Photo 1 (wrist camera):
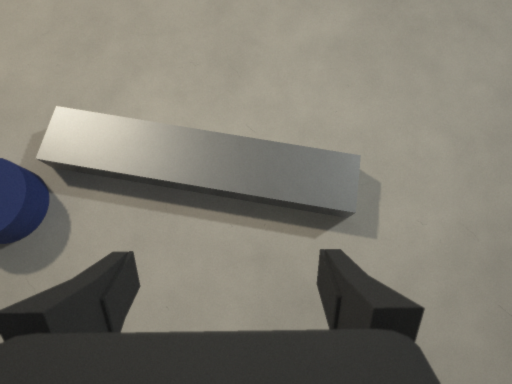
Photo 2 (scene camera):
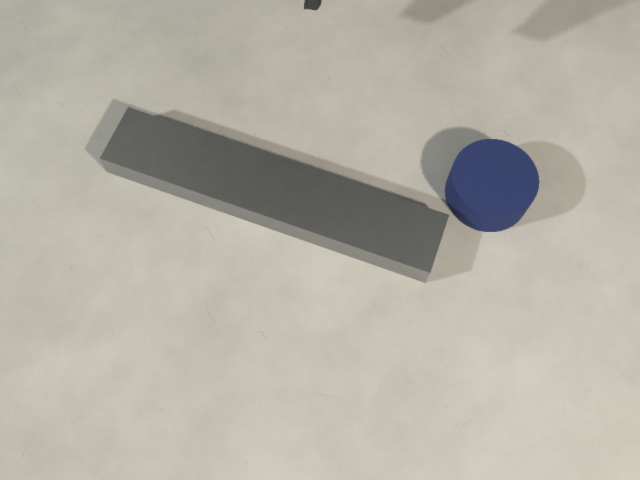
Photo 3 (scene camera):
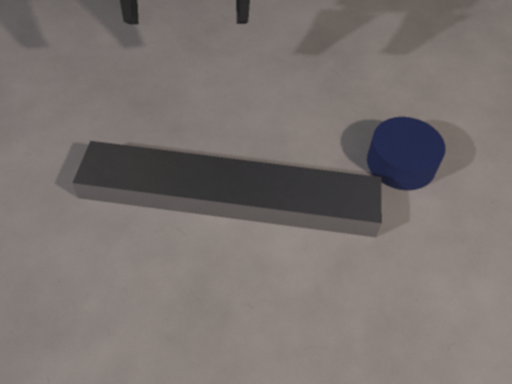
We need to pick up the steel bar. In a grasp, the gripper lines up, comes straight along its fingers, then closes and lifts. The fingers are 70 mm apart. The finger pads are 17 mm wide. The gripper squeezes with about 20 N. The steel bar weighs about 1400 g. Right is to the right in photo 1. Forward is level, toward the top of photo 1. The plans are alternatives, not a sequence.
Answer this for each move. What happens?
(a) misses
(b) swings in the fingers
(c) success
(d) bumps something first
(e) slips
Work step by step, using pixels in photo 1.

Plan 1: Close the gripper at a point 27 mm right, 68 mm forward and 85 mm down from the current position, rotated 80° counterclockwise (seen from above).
Open fingertips: (270, 221) and (285, 129)
Their height above the table: 13 mm
Way in: clear.
The fingers overlap it by 14 mm from their tips.
Width at the pads: 42 mm
Once gripped, the pads press on it head-on.
Weight: about 1400 g
Center of mass: (201, 161)
That's more twist than the pads can resist.
Answer: b

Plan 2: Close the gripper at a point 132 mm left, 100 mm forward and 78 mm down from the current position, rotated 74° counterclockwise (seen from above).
Open fingertips: (33, 172) and (75, 86)
Their height above the table: 20 mm
Way in: a finger hits the cylinder at (24, 179).
Answer: d
